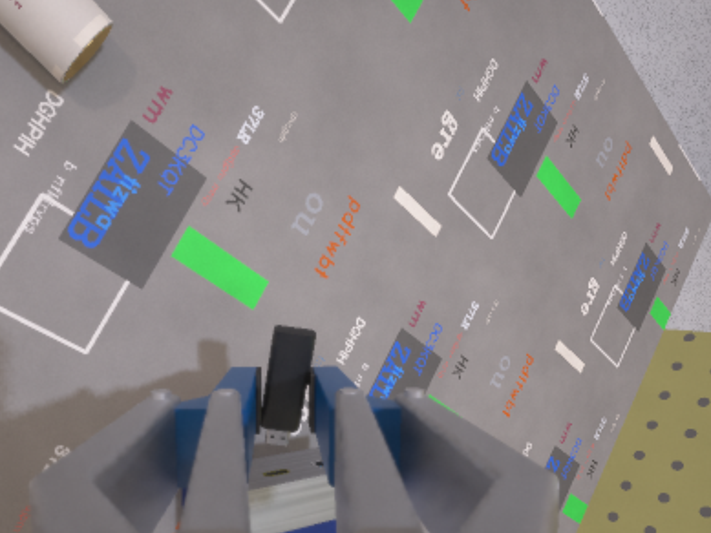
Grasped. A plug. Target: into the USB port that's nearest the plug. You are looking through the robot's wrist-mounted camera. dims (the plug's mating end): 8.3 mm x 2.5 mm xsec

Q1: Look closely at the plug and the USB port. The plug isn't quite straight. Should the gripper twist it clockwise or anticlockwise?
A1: anticlockwise
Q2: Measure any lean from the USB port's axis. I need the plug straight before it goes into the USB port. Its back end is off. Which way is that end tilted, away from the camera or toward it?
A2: Toward the camera.
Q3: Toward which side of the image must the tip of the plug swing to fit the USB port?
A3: Right
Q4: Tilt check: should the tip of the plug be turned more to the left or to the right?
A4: right
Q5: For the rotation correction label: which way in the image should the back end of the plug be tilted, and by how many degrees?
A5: Left, 8°
